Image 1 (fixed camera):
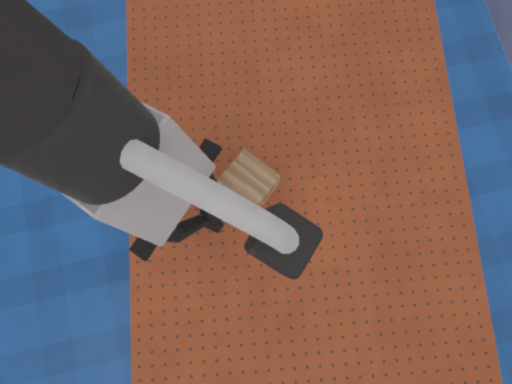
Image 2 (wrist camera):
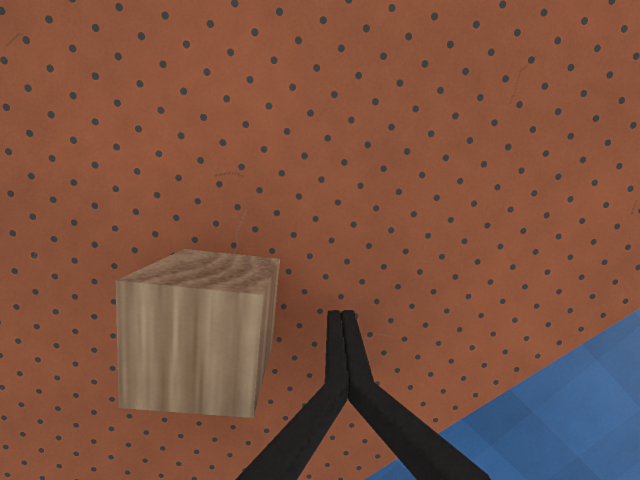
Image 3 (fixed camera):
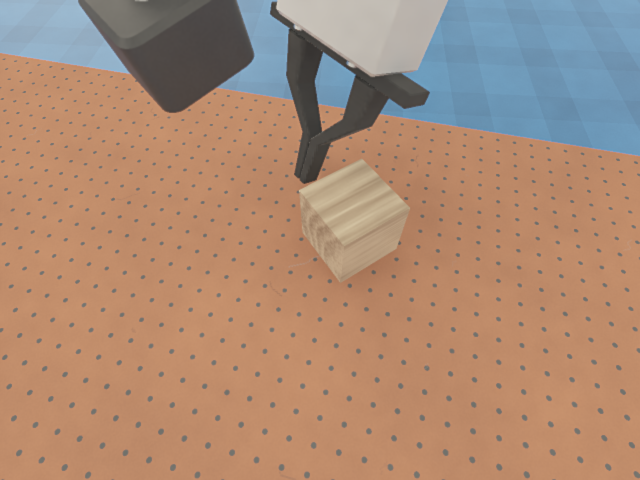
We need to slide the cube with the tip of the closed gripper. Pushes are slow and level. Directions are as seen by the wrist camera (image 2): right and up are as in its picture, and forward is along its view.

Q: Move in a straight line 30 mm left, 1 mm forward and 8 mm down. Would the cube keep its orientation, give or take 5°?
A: No
